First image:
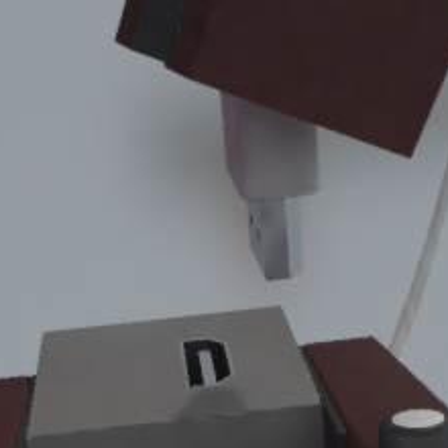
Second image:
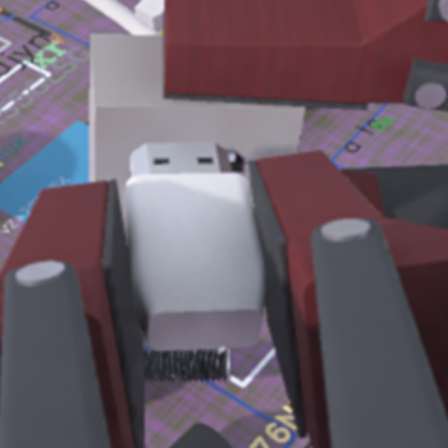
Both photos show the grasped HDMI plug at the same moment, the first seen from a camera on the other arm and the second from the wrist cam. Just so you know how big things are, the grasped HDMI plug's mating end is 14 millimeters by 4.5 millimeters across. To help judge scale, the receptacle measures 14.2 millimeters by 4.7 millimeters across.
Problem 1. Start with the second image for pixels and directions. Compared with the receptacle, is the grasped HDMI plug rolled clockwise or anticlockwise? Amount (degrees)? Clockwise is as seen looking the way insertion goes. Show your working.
Across its tip, its midline runs from x=131, y=154 to x=227, y=153
Matched to the receptacle, that would run from x=131, y=153 to x=227, y=153
So it's rolled about 1° anticlockwise
Answer: 1° anticlockwise
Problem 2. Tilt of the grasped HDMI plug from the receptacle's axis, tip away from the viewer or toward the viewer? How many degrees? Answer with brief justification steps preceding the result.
Tip at x=179, y=153
30 mm back along its center line: x=201, y=307
If it were straight, that would be at x=201, y=307
The difference has a component of 0.0 px toward the viewer
At about 5.25 px/mm, that's 0.0 / 5.25 = 0.0 mm
Its back end leans asin(0.0 / 30) = 0° that way
Answer: 0°
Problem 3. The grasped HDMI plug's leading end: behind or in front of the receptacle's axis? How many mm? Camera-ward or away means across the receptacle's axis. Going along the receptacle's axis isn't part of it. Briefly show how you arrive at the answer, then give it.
The second image: tip at x=179, y=153, receptacle at x=200, y=161
The first image: tip at x=276, y=261, receptacle at x=206, y=361
Let g be the gap along the axis, d the offset away from the second image's camera, and s the offset to the right in the second image
s ≈ -2.9 mm
In the second image it looks -1.6 mm out along the axis: 0.65 g + 0.76 d + 0.01 s = -1.6
In the first image it looks 10.4 mm out along the axis: 0.93 g - 0.08 d - 0.35 s = 10.4
Solving: g = 9.2 mm, d = -10.0 mm
Answer: 10.0 mm in front
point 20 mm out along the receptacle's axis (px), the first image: x=188, y=184
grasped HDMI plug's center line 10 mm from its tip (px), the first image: x=270, y=173
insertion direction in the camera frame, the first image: [0.08, 0.88, 0.46]
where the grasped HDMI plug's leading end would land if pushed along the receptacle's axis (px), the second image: x=174, y=114
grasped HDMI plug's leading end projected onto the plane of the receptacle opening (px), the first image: x=282, y=338
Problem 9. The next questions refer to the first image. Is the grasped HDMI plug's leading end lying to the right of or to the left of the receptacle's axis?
right
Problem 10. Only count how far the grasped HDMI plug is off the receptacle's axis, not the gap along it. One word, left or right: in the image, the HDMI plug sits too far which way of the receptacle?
right
